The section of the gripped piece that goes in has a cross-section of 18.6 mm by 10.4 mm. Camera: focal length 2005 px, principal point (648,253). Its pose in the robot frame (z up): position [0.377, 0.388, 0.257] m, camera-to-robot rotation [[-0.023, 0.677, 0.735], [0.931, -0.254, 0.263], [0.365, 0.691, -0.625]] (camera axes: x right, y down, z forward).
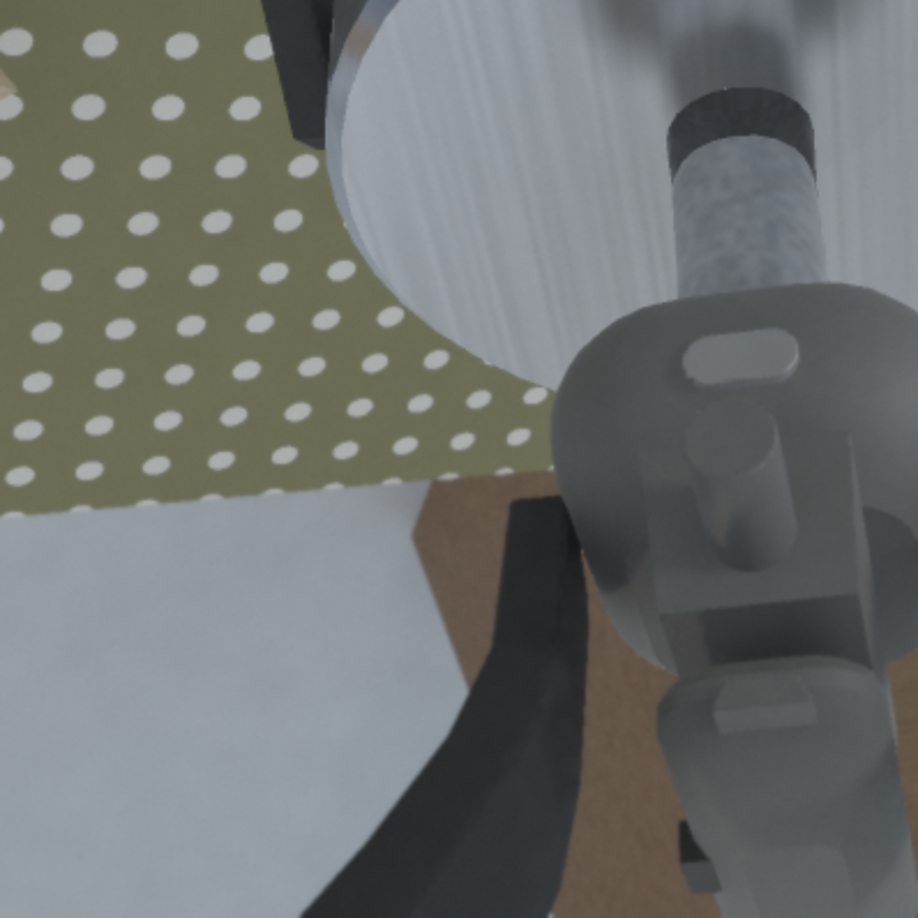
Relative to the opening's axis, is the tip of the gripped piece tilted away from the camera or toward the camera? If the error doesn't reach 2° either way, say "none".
none

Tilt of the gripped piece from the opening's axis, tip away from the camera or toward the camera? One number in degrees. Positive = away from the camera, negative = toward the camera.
0

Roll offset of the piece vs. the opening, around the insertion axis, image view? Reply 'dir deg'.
ccw 4

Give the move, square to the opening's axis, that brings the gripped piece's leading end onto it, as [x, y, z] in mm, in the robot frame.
[1.9, 0.1, -0.1]

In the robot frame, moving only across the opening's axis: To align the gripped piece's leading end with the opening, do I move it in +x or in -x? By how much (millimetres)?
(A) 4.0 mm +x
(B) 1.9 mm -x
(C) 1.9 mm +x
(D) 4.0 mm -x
C

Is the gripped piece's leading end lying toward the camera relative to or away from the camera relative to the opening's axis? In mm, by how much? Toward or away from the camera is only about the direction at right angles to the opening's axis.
toward, 1.9 mm

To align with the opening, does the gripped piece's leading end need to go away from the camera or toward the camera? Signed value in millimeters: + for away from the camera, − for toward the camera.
1.9

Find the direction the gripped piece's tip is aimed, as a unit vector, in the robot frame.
[-0.06, 0.34, -0.94]

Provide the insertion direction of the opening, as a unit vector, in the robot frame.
[-0.06, 0.32, -0.95]

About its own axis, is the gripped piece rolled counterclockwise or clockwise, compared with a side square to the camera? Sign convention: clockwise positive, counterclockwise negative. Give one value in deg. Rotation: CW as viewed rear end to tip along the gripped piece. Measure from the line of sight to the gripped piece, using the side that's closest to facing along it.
-4

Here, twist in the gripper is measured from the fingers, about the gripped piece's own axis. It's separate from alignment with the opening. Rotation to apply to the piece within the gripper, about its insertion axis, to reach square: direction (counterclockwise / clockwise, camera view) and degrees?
clockwise, 4°

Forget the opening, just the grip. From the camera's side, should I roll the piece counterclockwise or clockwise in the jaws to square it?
clockwise

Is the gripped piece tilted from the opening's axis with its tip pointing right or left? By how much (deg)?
right, 1°

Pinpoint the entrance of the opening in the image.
(743,174)

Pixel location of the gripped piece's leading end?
(749,215)

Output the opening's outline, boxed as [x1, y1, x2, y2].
[667, 87, 817, 253]

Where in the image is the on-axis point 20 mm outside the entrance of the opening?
(765,385)

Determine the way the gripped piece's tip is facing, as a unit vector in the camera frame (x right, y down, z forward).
[-0.03, -0.77, 0.63]

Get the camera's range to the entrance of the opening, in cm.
15.5 cm

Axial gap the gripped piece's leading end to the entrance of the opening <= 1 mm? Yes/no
no

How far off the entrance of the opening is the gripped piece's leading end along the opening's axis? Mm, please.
5.8 mm

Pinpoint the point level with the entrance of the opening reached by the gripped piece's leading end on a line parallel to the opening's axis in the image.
(743,157)

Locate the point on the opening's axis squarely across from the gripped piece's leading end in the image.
(749,231)

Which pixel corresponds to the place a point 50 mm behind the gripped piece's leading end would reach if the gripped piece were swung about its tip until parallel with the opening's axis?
(817,863)
